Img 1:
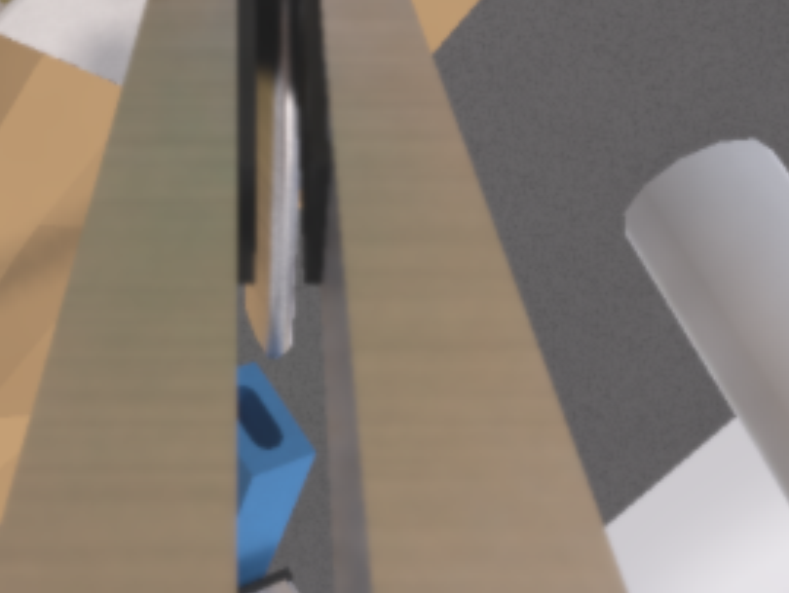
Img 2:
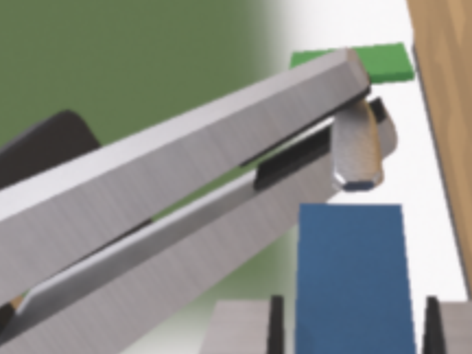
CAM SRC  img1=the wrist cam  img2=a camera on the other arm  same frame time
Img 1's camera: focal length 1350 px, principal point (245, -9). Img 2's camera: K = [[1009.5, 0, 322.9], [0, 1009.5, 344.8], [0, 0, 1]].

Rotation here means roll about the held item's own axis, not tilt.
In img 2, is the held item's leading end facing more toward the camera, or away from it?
Toward
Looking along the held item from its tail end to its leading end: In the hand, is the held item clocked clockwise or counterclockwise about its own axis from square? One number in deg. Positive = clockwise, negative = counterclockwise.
-24.4
